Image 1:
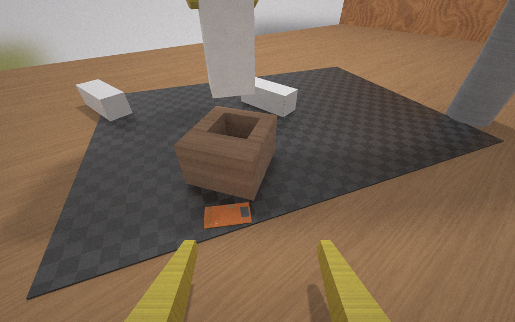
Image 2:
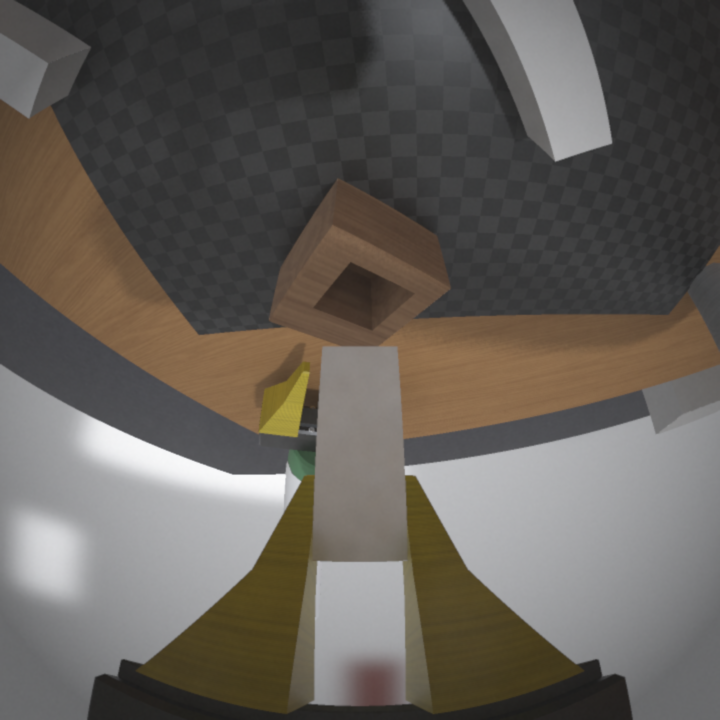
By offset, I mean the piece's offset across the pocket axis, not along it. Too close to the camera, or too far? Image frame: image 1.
Too close.
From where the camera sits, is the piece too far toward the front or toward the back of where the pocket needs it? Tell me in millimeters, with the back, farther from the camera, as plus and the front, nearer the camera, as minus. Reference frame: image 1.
-3.9 mm
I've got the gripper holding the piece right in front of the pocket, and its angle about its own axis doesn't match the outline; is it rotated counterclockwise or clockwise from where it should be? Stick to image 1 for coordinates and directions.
It's rotated 33° counterclockwise from where it should be.
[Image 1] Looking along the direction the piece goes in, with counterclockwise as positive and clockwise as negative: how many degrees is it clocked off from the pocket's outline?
33°
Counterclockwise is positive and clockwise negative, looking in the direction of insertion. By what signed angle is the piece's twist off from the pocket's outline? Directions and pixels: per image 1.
+33°
